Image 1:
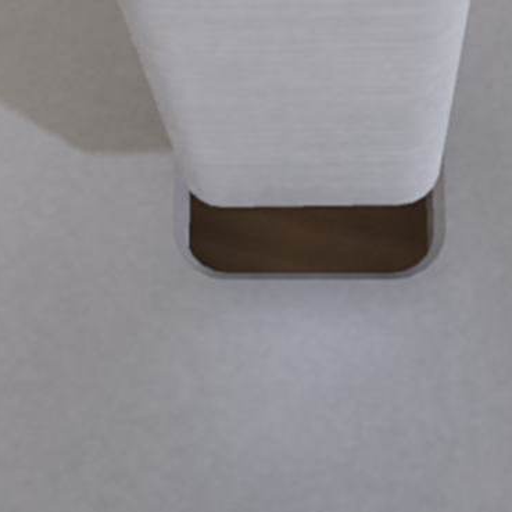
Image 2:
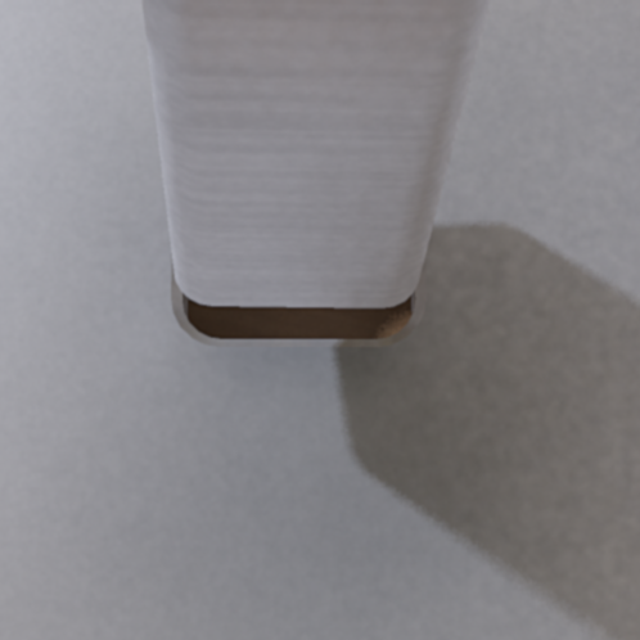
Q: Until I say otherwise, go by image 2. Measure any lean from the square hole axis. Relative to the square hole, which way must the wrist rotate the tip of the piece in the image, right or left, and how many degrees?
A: Right, 3 degrees
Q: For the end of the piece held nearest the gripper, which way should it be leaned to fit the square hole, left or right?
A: left
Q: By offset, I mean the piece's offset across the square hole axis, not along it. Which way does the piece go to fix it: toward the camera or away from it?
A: Away from the camera, 1 mm.
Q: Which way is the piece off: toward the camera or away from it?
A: Toward the camera, 1 mm.
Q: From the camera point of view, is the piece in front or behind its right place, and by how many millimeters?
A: In front, 1 mm
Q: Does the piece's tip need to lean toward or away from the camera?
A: It needs to lean away from the camera.
